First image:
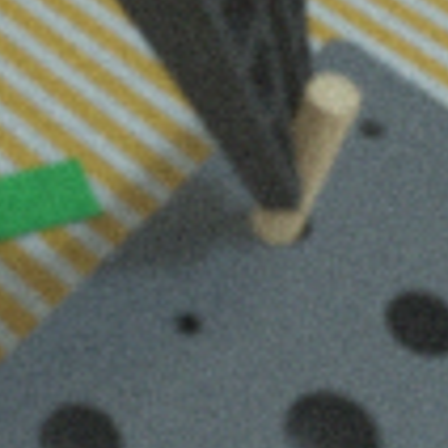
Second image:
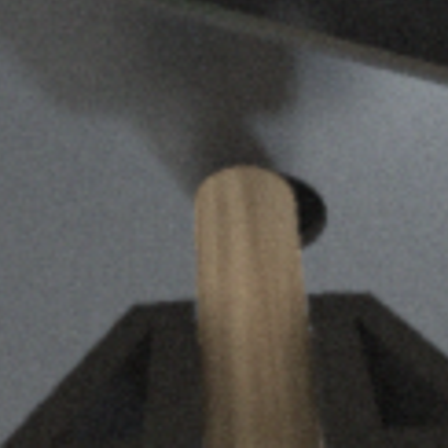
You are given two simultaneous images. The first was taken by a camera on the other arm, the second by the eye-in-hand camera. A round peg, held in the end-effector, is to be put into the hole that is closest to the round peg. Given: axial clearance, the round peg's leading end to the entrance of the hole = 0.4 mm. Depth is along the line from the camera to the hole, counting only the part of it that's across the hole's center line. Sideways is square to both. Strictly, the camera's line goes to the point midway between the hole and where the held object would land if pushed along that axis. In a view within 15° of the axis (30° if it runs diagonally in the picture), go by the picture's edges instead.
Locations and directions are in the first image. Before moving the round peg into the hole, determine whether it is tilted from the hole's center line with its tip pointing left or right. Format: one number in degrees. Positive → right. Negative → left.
2
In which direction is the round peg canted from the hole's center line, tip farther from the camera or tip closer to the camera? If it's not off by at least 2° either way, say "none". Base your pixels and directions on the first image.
closer
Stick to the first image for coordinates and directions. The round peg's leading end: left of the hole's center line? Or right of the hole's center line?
left
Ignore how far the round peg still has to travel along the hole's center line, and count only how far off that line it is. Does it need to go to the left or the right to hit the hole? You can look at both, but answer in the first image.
right
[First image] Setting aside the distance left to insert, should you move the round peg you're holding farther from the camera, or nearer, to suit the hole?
Farther
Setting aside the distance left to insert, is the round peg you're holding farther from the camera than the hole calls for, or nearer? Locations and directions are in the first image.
Nearer
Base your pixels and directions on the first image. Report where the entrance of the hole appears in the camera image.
(285, 221)
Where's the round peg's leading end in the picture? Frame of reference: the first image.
(275, 224)
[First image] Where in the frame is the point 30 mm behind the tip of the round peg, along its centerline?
(327, 109)
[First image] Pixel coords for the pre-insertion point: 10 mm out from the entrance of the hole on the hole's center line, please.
(302, 188)
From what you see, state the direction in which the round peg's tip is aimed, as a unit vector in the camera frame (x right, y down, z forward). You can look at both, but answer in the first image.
[-0.15, 0.61, 0.78]
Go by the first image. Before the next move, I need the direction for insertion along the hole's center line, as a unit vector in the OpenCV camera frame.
[-0.15, 0.56, 0.82]
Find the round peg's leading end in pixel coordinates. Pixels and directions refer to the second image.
(244, 204)
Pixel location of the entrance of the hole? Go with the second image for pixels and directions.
(267, 214)
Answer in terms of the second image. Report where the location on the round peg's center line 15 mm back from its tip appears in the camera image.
(256, 372)
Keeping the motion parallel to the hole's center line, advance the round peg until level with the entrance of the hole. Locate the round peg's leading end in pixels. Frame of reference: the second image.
(244, 200)
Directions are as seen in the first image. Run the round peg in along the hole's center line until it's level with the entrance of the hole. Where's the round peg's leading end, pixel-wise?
(274, 225)
